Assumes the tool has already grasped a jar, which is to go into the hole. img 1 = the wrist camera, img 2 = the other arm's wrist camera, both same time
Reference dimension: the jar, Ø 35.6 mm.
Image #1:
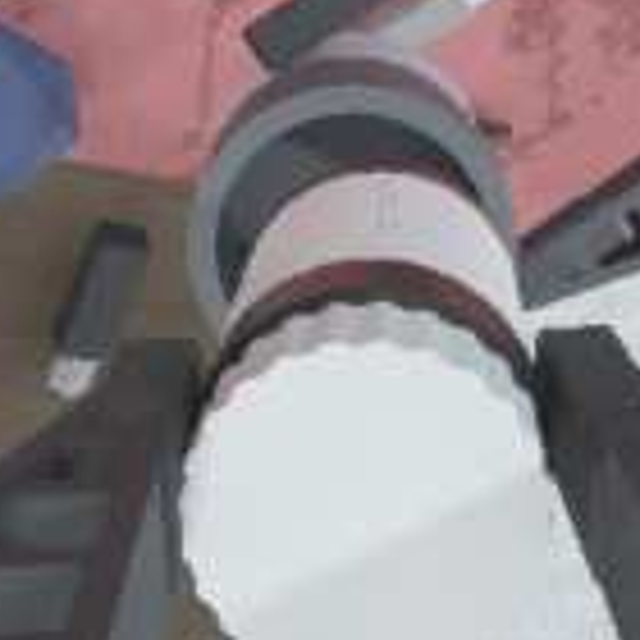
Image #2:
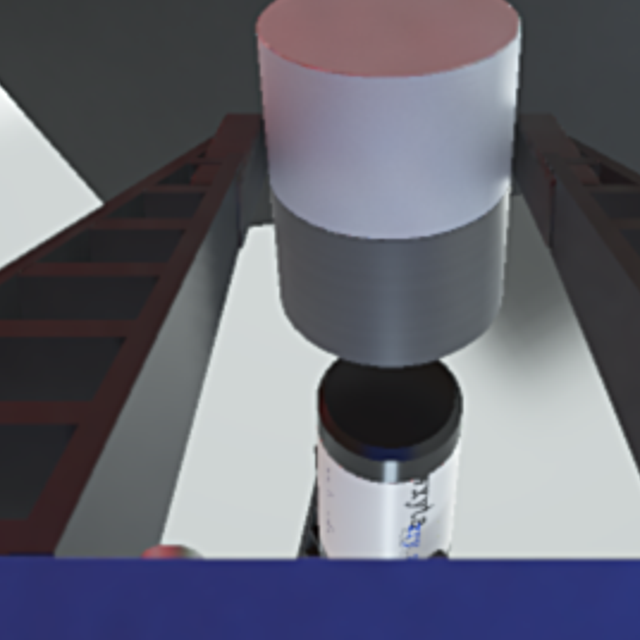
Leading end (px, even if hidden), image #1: (380, 286)
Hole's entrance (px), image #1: (353, 249)
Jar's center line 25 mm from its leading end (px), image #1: (377, 344)
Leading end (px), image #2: (389, 391)
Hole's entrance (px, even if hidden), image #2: (390, 282)
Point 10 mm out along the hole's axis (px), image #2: (390, 316)
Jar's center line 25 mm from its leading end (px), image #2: (387, 459)
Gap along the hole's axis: 29.9 mm
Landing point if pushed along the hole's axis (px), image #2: (388, 294)
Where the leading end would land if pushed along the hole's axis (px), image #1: (374, 232)
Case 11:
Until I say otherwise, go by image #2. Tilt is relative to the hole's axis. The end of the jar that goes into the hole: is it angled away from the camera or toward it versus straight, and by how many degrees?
Toward the camera, 2°
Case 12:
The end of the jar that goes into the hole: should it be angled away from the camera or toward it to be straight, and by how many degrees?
Away from the camera, 2°
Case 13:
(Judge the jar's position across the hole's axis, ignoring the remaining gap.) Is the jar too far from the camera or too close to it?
Too close to the camera, by 4.1 mm.
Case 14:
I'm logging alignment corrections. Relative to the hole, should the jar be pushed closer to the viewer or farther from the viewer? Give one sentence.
It should be pushed farther from the viewer.
